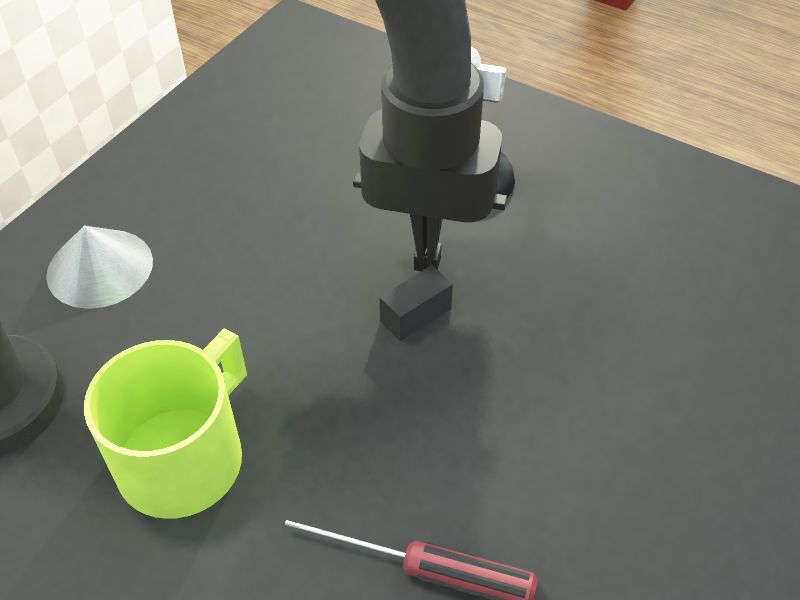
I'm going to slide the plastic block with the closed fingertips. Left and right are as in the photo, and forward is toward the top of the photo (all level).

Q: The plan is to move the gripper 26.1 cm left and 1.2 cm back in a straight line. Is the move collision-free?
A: No.
